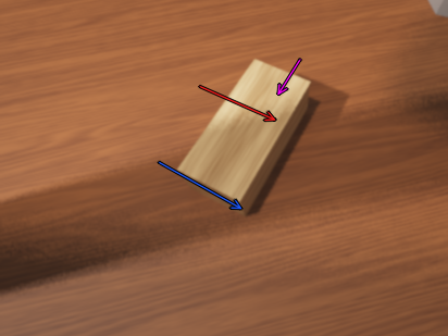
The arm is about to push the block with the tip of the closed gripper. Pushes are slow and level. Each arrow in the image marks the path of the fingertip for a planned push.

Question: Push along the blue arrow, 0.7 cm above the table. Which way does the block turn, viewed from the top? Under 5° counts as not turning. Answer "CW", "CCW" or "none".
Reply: CCW
